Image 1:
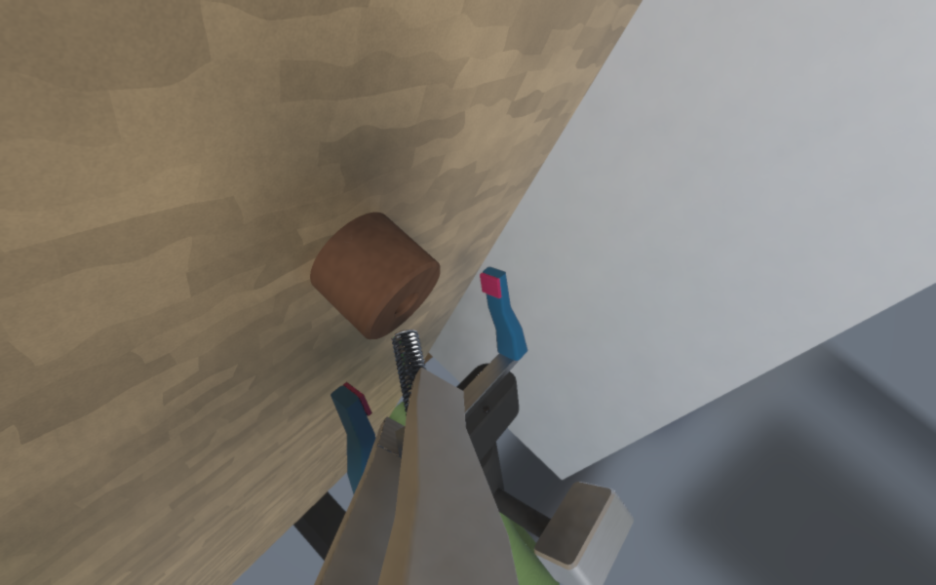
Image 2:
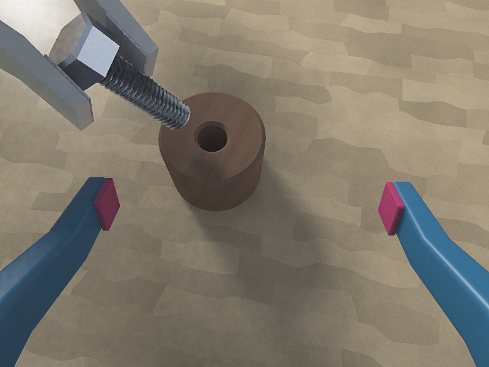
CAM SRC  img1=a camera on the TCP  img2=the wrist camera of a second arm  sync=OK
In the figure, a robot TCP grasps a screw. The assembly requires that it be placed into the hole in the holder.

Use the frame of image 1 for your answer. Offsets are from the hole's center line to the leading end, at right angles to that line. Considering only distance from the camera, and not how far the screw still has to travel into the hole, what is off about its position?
It is too close to the camera
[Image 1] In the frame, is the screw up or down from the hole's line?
It's down from the line in the frame.
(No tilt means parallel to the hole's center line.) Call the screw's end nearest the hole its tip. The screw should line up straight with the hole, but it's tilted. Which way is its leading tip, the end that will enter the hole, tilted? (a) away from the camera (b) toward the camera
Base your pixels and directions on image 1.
a
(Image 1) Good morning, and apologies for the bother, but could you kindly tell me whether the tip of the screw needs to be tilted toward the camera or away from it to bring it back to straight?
Toward
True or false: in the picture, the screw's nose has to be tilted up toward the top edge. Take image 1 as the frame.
False
